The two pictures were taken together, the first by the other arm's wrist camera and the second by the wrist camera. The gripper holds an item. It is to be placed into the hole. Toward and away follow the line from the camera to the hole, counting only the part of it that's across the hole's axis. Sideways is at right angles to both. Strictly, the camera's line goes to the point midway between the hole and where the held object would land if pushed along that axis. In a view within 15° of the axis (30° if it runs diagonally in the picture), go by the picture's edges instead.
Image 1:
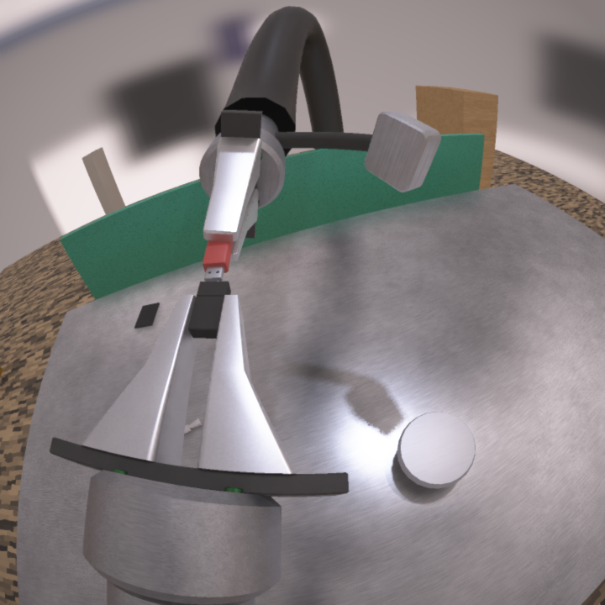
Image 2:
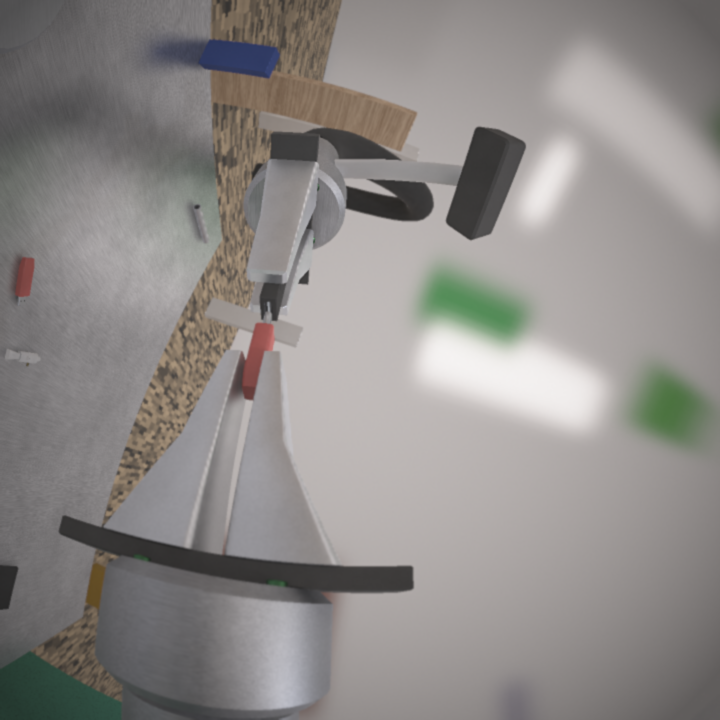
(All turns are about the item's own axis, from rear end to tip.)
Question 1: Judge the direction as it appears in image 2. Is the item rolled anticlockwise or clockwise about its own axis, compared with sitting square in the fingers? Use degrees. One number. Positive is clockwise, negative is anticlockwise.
7.7
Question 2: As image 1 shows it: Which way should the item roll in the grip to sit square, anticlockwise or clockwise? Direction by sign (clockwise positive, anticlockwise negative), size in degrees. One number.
7.7
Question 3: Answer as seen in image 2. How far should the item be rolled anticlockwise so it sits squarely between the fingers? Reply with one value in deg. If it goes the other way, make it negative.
7.7
